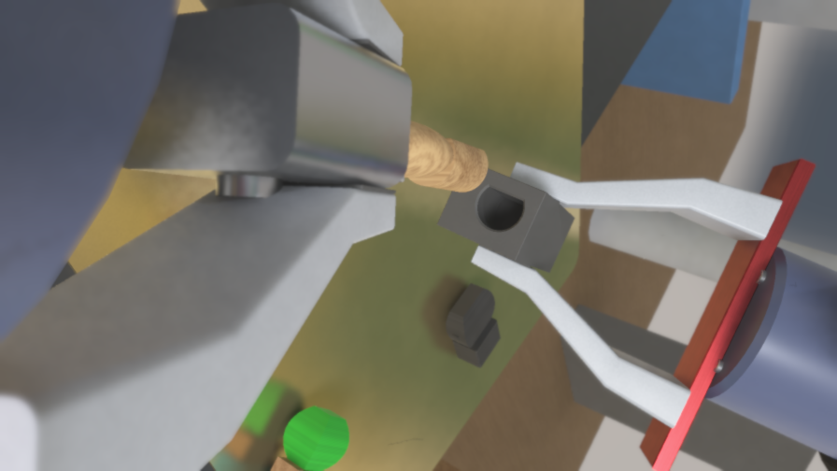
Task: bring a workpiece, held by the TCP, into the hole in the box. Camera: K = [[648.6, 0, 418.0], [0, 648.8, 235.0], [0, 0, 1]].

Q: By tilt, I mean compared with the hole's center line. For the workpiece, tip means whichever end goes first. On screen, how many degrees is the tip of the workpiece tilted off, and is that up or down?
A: 7°, up
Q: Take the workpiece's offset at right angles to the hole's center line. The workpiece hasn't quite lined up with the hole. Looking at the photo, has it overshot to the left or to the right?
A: It has overshot to the left.
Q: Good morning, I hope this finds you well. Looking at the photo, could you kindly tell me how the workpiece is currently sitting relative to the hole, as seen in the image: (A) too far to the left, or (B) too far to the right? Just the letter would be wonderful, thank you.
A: A
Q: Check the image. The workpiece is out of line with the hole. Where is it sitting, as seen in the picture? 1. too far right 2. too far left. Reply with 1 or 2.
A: 2
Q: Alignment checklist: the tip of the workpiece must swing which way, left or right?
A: left
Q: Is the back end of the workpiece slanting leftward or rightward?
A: It slants leftward.
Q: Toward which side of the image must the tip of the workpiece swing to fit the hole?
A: Left
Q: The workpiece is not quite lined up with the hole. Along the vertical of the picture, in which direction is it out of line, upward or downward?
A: Upward
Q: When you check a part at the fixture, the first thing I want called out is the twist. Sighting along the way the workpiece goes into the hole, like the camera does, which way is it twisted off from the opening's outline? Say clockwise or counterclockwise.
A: counterclockwise
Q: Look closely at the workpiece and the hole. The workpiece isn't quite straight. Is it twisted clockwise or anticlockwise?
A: anticlockwise
